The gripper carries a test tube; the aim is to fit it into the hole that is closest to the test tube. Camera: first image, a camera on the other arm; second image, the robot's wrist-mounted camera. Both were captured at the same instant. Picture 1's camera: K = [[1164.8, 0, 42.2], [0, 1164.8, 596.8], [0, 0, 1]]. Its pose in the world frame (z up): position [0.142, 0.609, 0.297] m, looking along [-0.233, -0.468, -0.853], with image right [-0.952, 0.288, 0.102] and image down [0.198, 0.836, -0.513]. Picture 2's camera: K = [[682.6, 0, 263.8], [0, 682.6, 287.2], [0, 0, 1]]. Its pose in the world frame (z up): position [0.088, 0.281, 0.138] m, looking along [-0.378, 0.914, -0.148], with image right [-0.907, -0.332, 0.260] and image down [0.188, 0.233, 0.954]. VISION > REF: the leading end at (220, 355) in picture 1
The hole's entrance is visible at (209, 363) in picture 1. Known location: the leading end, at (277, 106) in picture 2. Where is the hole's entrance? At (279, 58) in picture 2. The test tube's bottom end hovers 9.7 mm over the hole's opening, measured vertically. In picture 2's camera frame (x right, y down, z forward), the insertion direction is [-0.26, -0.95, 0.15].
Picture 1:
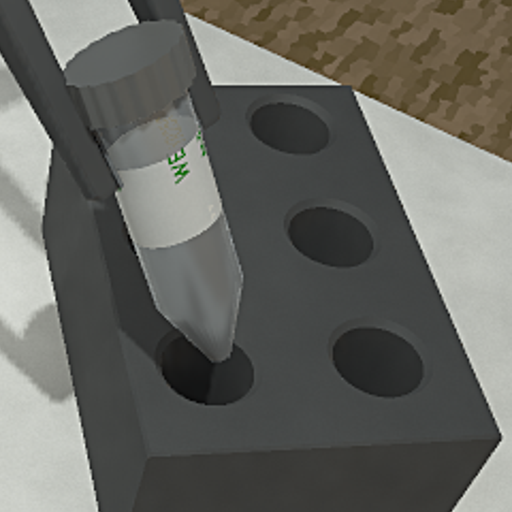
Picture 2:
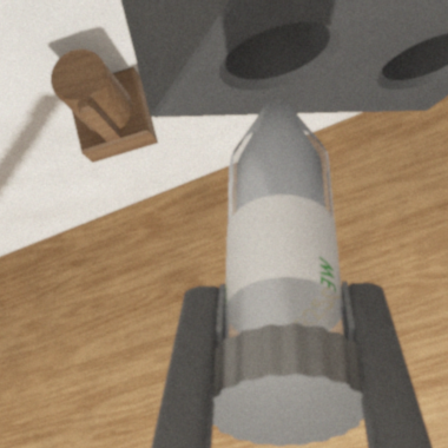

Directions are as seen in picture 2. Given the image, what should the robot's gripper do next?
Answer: Tilt the test tube's rear end 9 degrees to the right and 29 degrees away from the viewer, pivoting on its leading end. Move the test tube 4 mm to the right and 4 mm toward the viewer. Then push it straight in.
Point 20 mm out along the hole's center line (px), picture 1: (226, 311)
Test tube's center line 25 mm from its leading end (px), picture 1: (194, 275)
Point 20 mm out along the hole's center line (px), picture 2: (301, 134)
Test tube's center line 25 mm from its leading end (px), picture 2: (279, 179)
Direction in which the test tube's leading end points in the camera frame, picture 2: [-0.01, -0.81, 0.59]
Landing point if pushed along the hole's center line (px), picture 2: (267, 71)
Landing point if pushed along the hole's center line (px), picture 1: (211, 379)
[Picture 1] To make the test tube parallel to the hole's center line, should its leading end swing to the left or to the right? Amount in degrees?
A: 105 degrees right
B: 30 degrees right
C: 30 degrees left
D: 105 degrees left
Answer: C
